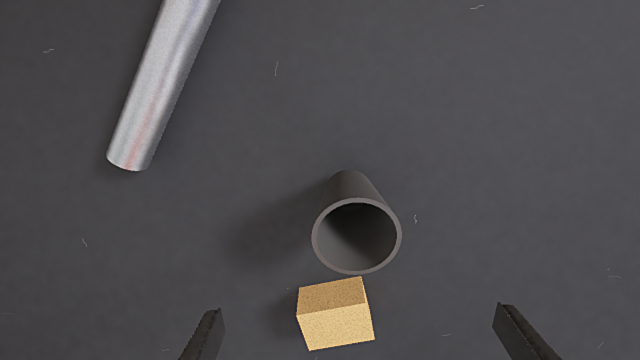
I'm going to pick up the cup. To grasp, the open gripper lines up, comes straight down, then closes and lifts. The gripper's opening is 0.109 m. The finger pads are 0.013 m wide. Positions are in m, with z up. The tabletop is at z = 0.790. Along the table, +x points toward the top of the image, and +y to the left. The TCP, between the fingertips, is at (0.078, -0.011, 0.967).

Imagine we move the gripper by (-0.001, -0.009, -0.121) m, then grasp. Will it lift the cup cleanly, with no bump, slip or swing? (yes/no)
no

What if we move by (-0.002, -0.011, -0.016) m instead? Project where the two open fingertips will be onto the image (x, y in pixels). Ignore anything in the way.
(258, 294) and (498, 289)

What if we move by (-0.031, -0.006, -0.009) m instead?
(250, 354) and (483, 351)

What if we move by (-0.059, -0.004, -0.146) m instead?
(283, 240) and (402, 237)
